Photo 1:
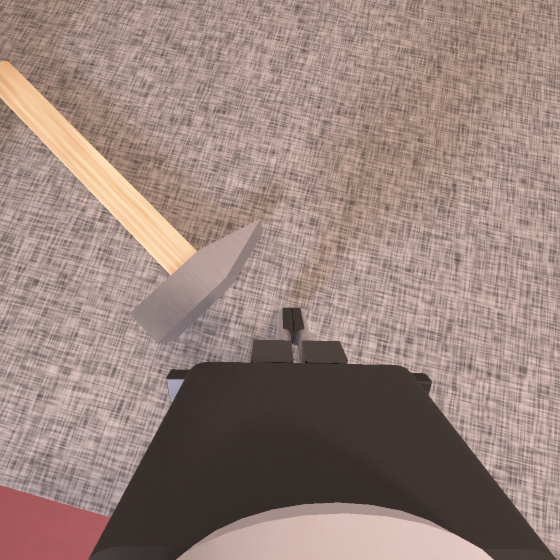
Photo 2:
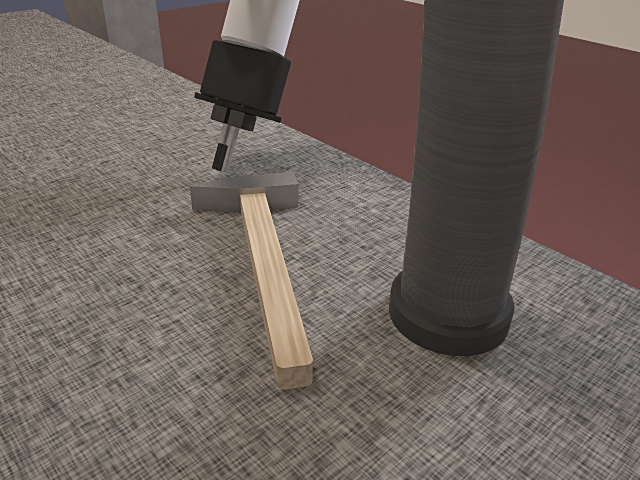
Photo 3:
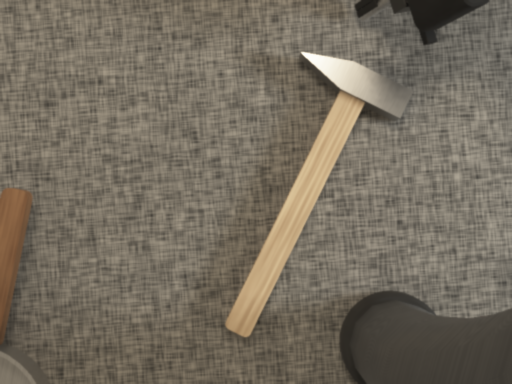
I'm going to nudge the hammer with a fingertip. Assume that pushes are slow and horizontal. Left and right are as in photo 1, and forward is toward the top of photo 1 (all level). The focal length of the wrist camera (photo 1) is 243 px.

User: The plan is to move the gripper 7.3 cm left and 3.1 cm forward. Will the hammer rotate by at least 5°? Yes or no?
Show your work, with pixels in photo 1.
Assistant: The push goes from [291, 315] to [186, 271].
In photo 1, it goes mostly left.
The center of mass is at [184, 268].
The push's line passes through the center of mass.
Pushing left, through the center of mass, slides it with almost no turn.
Answer: No
